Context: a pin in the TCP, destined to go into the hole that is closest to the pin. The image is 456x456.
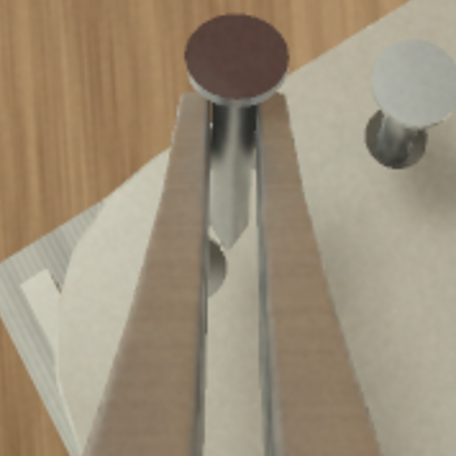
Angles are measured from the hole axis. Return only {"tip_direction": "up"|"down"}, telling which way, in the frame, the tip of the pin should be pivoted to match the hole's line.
{"tip_direction": "up"}
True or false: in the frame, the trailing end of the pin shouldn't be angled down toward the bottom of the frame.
False
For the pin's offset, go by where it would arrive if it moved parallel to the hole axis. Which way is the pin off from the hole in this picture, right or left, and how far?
Right, 3.4 mm
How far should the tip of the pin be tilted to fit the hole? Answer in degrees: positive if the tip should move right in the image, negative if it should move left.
+2°
